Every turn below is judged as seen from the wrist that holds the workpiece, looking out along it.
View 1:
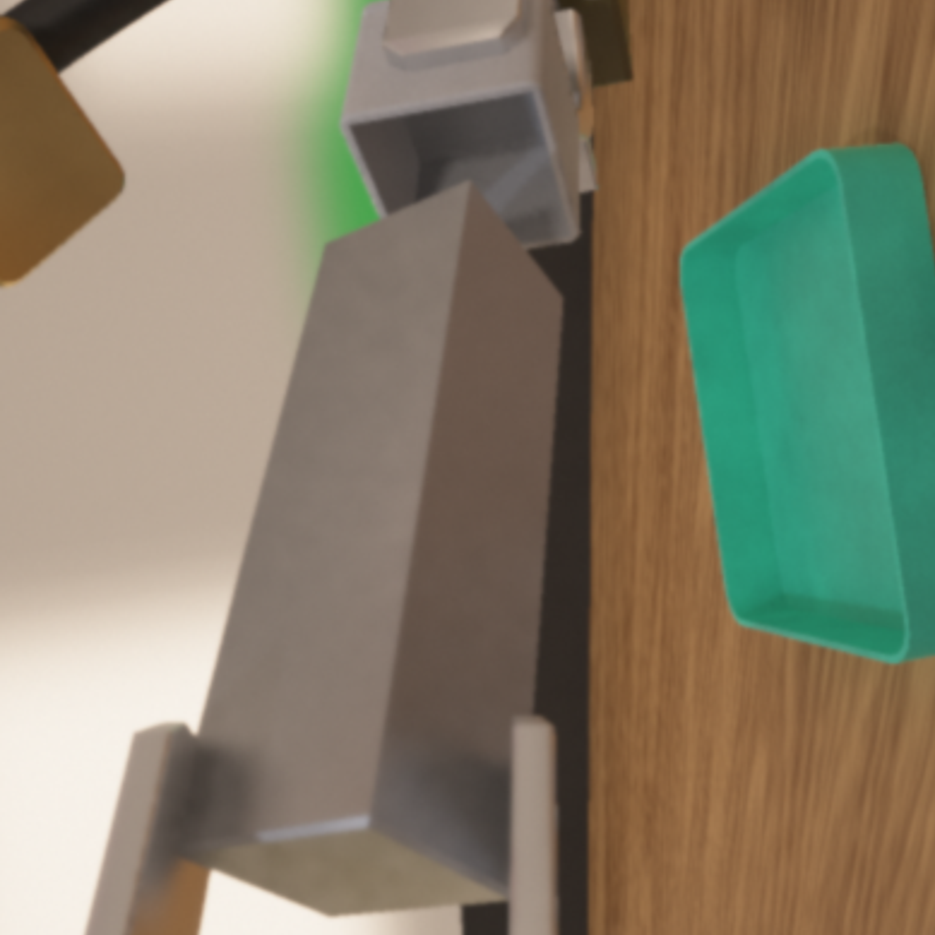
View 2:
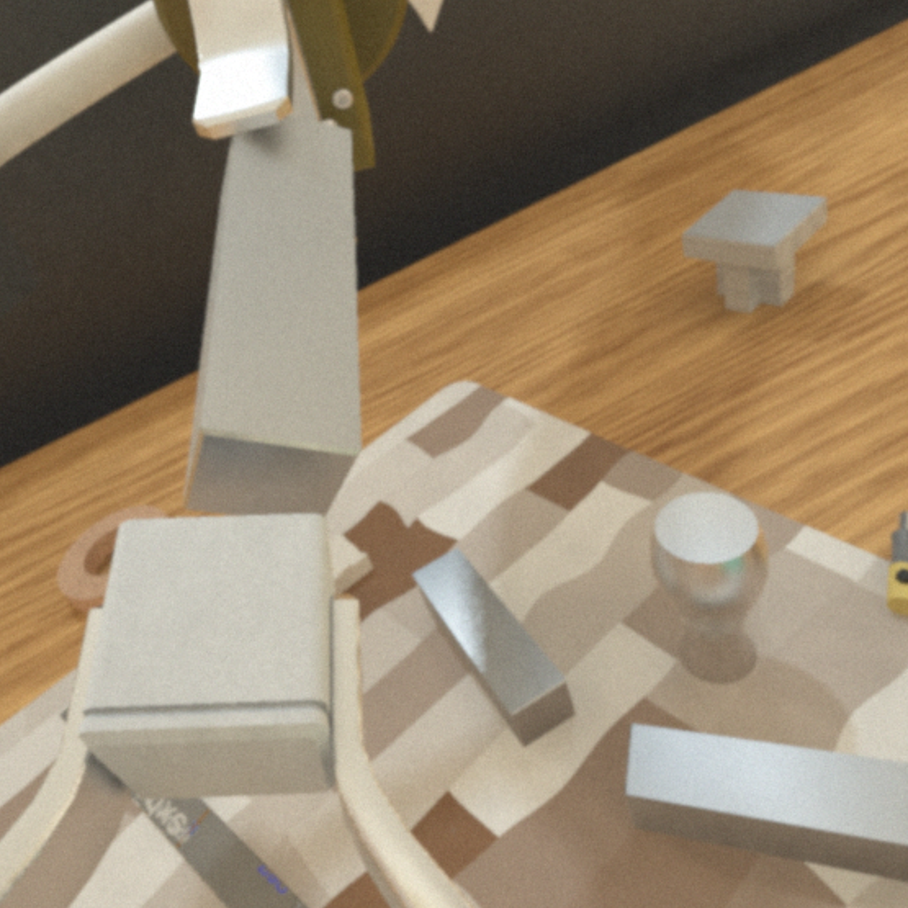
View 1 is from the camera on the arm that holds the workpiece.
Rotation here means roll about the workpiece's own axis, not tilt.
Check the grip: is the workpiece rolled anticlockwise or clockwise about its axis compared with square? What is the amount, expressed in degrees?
anticlockwise, 30°
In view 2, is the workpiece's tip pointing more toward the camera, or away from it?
toward
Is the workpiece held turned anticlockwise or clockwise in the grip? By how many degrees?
anticlockwise, 30°
